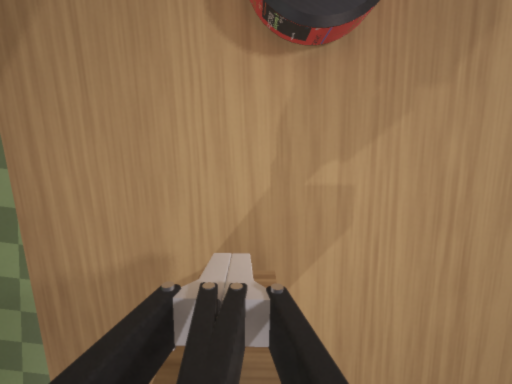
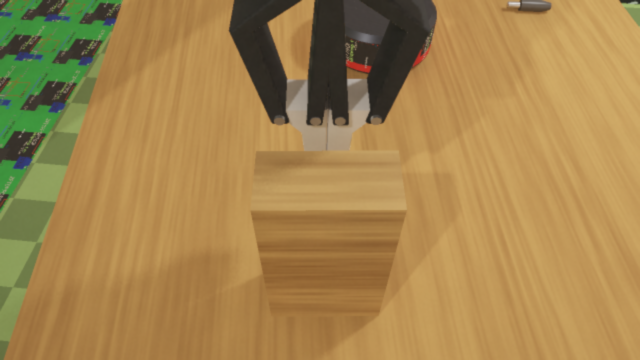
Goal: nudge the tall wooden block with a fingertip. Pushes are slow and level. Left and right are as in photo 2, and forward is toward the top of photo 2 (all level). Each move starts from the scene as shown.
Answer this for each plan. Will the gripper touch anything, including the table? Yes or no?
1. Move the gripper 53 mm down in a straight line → No
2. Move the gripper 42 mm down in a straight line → No
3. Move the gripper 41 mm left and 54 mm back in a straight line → Yes
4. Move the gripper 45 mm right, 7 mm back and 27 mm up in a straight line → No
